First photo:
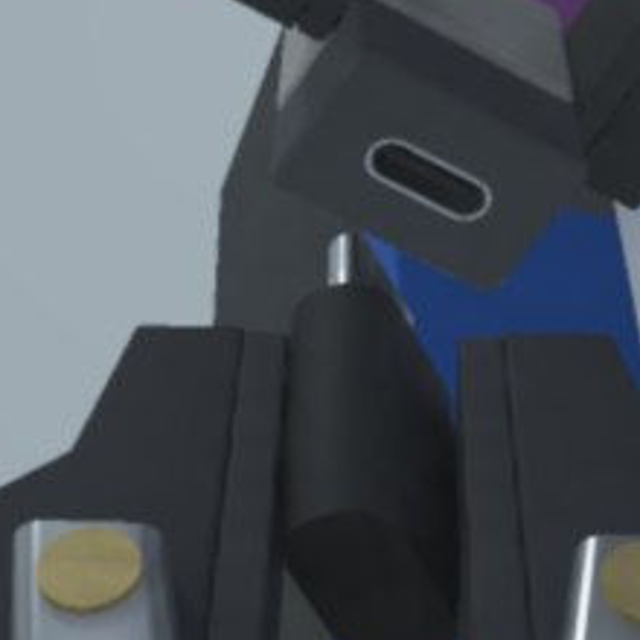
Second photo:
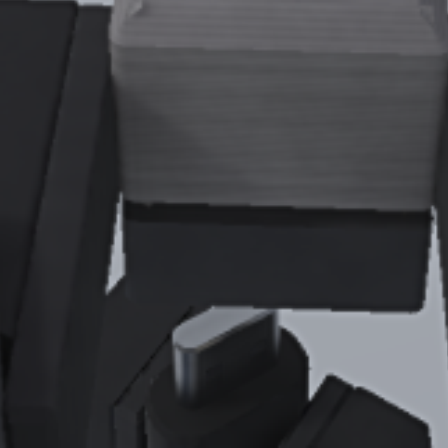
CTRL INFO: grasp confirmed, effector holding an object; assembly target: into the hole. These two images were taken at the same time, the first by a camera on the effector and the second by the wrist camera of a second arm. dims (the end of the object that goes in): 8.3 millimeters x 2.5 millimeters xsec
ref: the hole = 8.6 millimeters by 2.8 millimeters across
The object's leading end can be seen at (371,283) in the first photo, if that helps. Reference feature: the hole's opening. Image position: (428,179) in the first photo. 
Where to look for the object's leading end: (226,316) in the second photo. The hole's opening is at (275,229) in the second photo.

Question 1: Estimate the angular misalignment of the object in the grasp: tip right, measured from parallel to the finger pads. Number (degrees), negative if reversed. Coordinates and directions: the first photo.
-1
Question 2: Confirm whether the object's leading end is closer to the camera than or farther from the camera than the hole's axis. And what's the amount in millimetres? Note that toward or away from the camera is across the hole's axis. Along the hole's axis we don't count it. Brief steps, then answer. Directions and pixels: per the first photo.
The first photo: tip at (371,283), hole at (428,179)
The second photo: tip at (226,316), hole at (275,229)
Let g be the gap along the axis, d the offset away from the first photo's camera, and s the offset to the right in the first photo
s ≈ -3.8 mm
In the first photo it looks 6.2 mm out along the axis: 0.56 g + 0.83 d + 0.02 s = 6.2
In the second photo it looks 5.8 mm out along the axis: 0.63 g - 0.66 d + 0.42 s = 5.8
Solving: g = 11.5 mm, d = -0.2 mm
=> 0.2 mm closer
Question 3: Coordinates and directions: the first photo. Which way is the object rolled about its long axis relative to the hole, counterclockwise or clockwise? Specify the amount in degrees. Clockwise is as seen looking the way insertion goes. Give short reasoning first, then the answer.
Across its tip, its midline runs from (353,290) to (390,276)
Matched to the hole, that would run from (361,297) to (382,269)
So it's rolled about 34° clockwise
=> 34 degrees clockwise
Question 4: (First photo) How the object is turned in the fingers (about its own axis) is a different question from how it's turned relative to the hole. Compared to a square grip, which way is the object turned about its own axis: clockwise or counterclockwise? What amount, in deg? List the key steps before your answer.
Across its tip, its midline runs from (353,290) to (390,276)
Square in the fingers, that would run from (351,283) to (392,283)
So it's rolled about 26° counterclockwise
=> 26 degrees counterclockwise
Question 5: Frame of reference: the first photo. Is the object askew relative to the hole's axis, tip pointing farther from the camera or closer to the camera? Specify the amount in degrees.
1 degree closer
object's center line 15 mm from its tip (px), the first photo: (371,459)
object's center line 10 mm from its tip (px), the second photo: (228,402)
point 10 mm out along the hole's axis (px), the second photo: (273,326)
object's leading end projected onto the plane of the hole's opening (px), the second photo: (225,205)
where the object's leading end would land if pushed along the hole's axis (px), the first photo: (372,177)
